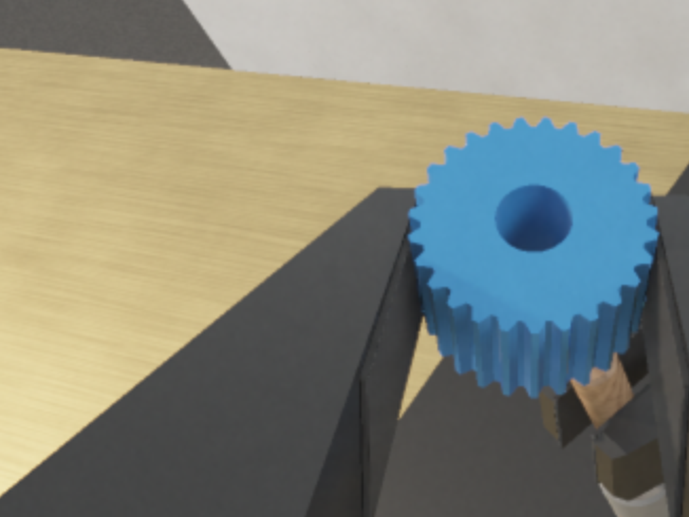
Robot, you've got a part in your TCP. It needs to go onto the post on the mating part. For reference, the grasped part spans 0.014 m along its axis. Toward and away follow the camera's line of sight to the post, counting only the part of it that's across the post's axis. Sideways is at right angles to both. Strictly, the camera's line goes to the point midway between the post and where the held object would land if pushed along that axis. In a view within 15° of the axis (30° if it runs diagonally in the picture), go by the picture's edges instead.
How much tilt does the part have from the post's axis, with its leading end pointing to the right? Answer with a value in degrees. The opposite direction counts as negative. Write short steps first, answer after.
Leading end at (533, 289)
10 mm back along its center line: (533, 239)
If it were straight, that would be at (508, 240)
The difference has a component of 23.0 px to the right
At about 10.99 px/mm, that's 23.0 / 10.99 = 2.1 mm
Its tail end leans asin(2.1 / 10) = 12° that way, so its leading end points to the left
Final answer: -12
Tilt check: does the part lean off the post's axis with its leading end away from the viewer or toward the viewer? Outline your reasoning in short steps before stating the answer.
Leading end at (533, 289)
10 mm back along its center line: (533, 239)
If it were straight, that would be at (508, 240)
The difference has a component of 8.9 px toward the viewer
At about 9.23 px/mm, that's 8.9 / 9.23 = 1.0 mm
Its tail end leans asin(1.0 / 10) = 6° that way, so its leading end points away from the viewer
Final answer: Away
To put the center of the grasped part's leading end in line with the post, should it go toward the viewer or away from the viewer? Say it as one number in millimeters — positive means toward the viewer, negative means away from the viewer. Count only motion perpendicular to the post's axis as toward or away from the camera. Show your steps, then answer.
Leading end at (533, 289), post at (590, 359)
Gap along the axis ≈ 22.4 mm
Pushed straight on, it lands at (577, 378)
Its miss has a component of 11.5 px toward the viewer
Scale that way ≈ 8.04 px/mm
Offset = 11.5 / 8.04 = 1.4 mm
Final answer: -1.4
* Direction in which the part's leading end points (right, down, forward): [-0.04, 0.60, 0.80]
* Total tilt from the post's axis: 13°
